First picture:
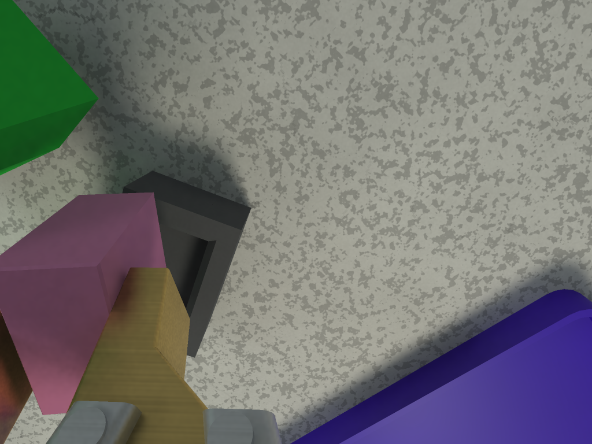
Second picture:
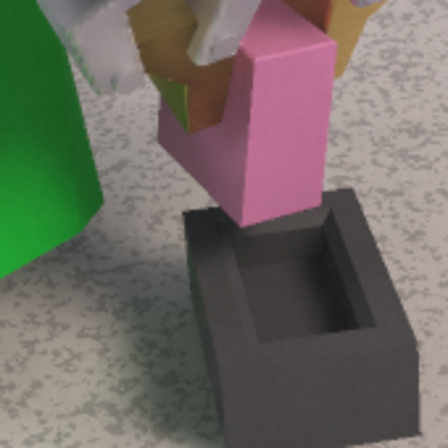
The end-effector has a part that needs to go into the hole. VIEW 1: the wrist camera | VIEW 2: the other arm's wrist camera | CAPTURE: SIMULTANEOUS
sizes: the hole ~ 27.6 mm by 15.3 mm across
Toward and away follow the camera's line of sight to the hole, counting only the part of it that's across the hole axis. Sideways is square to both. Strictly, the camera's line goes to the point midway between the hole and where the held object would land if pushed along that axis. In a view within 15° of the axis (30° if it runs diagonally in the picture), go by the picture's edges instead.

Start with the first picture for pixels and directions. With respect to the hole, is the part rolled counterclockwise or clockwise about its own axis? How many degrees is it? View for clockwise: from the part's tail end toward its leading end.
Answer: 21.8 degrees counterclockwise
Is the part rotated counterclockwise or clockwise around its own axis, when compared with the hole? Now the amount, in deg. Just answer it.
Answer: 21.8 degrees counterclockwise
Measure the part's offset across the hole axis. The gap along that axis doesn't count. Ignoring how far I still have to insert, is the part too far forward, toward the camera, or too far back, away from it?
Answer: It's too far forward.
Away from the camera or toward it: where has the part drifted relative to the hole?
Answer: Toward it
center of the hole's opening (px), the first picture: (162, 280)
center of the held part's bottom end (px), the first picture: (129, 251)
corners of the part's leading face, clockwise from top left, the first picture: (79, 194), (154, 191), (172, 301), (108, 305)
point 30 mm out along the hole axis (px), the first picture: (102, 361)
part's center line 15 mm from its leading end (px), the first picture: (103, 291)
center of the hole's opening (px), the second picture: (291, 272)
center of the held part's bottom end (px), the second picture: (236, 174)
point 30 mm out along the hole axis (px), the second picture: (279, 106)
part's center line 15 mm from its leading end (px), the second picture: (242, 93)
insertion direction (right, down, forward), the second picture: [0.10, 0.91, 0.41]
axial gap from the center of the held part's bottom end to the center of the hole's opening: 11.4 mm
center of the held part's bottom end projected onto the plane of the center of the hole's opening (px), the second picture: (241, 234)
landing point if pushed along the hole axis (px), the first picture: (150, 232)
